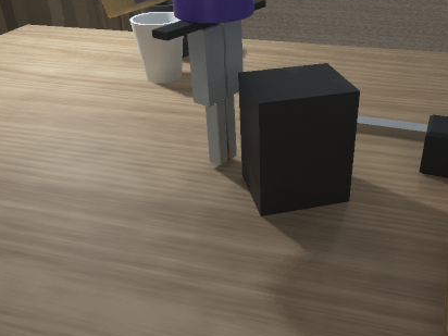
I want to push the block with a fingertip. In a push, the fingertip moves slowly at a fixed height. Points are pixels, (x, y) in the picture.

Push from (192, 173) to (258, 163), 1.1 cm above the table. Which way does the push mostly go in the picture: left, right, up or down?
right

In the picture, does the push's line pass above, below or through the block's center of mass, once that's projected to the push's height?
Above it

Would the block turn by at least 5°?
Yes
